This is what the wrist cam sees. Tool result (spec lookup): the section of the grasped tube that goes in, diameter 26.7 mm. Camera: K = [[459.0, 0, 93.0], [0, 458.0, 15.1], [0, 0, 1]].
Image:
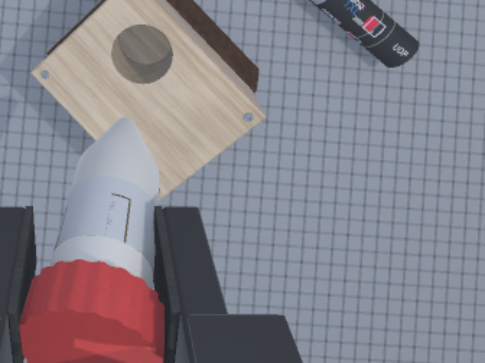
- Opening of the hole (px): x=141, y=54
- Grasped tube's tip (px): x=125, y=124
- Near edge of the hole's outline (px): x=149, y=25
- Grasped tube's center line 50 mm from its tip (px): x=106, y=244
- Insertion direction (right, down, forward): [0.17, -0.17, 0.97]
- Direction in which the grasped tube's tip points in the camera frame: [0.17, -0.45, 0.88]
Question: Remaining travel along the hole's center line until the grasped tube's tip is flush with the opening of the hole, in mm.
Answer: Hard to tell from nearly end-on: roughly 31 to 53 mm. A side view would settle it.
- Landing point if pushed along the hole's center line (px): x=135, y=86
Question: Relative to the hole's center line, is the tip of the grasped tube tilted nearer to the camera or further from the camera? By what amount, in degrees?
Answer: Nearer, 17°
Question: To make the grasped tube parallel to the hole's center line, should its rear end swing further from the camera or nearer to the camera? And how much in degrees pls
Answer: Nearer, 17°
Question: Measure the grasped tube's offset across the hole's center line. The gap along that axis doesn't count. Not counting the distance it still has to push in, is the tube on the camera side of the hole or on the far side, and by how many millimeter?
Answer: On the far side, 15.8 mm.
